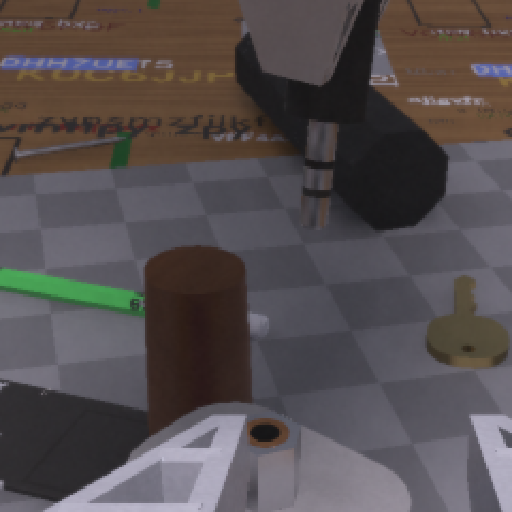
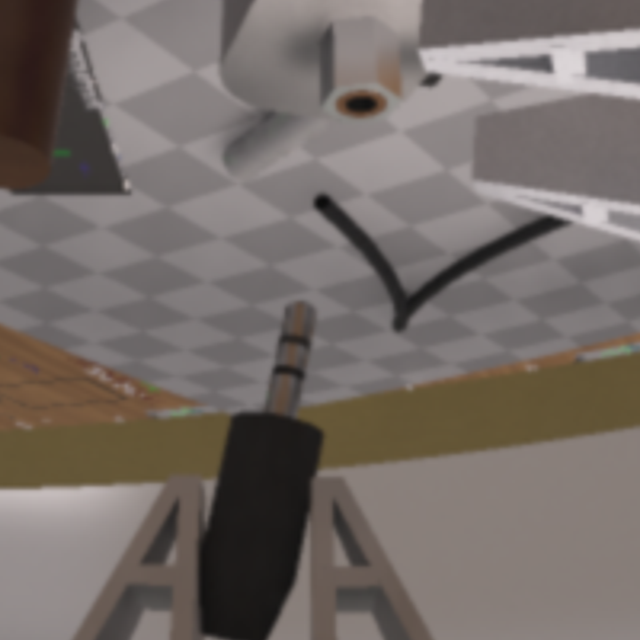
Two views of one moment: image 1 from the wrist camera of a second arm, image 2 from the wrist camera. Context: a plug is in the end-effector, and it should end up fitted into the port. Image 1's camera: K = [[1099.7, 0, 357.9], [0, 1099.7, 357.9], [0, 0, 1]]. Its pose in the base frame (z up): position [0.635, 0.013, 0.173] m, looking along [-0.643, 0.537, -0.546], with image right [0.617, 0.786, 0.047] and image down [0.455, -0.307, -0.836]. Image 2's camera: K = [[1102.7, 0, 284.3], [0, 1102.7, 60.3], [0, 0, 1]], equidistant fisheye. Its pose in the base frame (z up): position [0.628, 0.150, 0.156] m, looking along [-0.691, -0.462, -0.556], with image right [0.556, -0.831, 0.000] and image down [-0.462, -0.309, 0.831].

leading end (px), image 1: (312, 227)
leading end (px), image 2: (302, 305)
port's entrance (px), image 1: (265, 432)
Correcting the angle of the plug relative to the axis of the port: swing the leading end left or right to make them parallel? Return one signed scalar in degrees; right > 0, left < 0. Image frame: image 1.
5
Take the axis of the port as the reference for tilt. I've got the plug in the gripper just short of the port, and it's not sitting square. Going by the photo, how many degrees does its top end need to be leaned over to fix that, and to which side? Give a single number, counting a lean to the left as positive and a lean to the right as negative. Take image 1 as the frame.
5°
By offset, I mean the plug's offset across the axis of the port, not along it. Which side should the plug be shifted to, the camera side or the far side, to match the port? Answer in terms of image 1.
The camera side, 5.8 mm.
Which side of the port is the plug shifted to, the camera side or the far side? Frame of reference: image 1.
The far side, 5.8 mm.
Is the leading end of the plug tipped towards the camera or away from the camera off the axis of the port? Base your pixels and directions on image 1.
towards
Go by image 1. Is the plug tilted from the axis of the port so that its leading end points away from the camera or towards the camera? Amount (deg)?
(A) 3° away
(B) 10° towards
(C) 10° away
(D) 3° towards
B
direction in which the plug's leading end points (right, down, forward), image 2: [0.19, -0.81, 0.56]
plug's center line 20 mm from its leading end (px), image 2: (266, 482)
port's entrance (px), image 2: (361, 104)
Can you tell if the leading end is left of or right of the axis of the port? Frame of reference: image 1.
right
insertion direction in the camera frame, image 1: [-0.05, 0.84, 0.55]
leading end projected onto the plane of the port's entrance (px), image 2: (300, 90)
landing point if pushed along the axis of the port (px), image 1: (307, 407)
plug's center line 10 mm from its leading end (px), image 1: (321, 147)
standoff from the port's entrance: 27.4 mm
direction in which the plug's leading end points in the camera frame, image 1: [-0.12, 0.91, 0.39]
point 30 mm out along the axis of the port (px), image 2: (370, 336)
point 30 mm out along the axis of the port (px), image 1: (265, 228)
